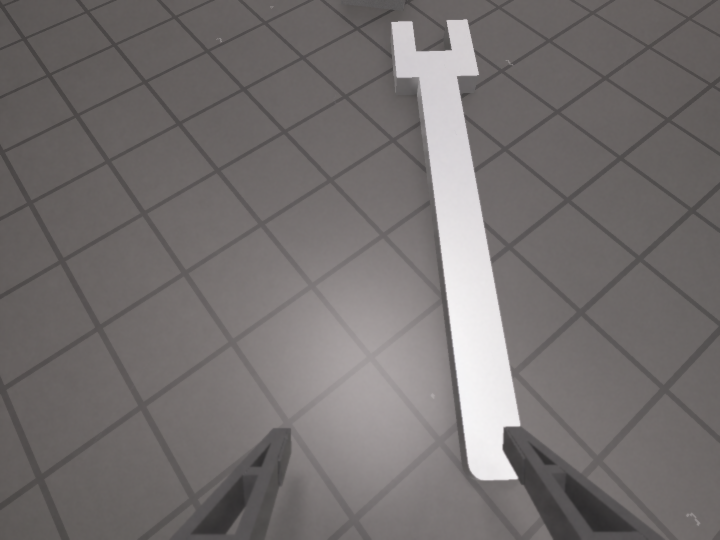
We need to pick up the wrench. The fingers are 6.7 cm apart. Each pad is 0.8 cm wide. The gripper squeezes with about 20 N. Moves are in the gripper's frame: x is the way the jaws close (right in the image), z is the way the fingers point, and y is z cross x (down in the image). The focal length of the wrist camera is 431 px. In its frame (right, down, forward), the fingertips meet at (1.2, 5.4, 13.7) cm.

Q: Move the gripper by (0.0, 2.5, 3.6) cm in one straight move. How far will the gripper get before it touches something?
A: About 2.9 cm

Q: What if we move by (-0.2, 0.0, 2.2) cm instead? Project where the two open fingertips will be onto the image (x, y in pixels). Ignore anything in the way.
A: (295, 407) and (477, 405)

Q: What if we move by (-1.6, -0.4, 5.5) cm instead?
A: (274, 362) and (425, 361)

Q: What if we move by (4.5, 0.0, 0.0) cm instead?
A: (431, 438) and (643, 437)

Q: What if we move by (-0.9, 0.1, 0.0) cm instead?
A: (264, 441) and (474, 440)

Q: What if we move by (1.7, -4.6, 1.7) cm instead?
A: (345, 286) and (543, 284)

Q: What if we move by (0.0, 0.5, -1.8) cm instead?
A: (281, 492) and (522, 491)

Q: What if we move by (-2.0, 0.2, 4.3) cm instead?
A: (260, 387) and (420, 386)
